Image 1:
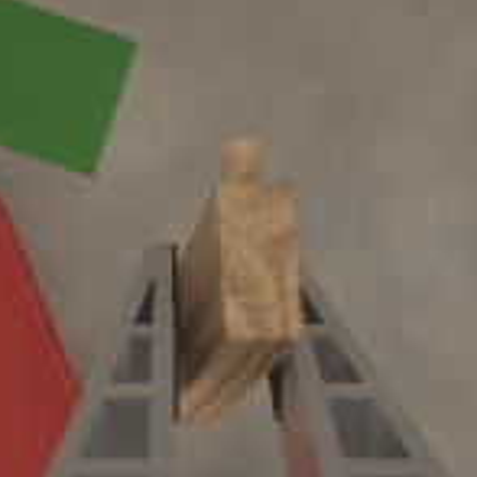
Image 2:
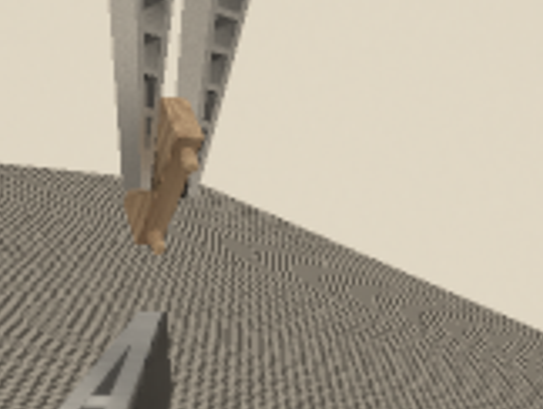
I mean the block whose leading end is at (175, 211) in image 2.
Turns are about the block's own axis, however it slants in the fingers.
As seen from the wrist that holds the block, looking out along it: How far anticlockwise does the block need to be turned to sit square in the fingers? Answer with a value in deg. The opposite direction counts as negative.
9.3

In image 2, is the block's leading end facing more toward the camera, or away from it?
toward
